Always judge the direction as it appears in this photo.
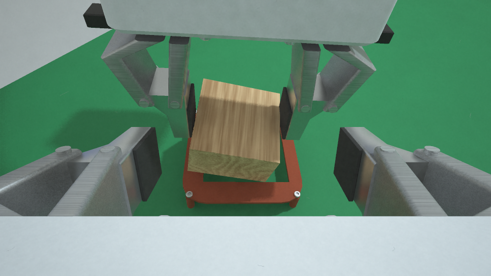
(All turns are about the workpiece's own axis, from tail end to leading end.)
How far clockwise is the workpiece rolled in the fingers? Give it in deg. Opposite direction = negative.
5.5
